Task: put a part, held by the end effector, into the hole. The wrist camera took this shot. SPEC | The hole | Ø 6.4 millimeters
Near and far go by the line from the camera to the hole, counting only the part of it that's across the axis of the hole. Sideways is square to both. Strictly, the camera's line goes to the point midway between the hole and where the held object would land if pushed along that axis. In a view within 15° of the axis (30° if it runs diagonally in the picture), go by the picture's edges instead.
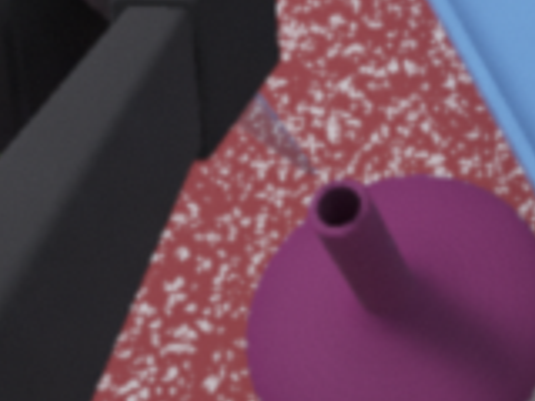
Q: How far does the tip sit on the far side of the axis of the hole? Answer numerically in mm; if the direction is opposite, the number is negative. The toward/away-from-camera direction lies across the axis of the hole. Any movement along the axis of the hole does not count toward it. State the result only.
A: 5.2
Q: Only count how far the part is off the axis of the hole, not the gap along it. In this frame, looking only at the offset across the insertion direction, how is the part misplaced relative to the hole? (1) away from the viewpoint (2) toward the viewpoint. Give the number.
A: 1
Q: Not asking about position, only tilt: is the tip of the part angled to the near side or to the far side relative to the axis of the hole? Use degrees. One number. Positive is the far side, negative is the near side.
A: 1.1
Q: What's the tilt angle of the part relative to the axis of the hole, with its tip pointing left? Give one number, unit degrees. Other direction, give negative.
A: -7.4
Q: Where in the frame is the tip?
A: (312,172)
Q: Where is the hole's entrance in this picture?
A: (338,206)
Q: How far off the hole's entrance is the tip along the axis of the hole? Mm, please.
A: 3.1 mm
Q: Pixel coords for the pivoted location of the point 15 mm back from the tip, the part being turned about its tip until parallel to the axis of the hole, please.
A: (283,122)
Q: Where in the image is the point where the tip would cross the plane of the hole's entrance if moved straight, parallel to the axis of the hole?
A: (318,182)
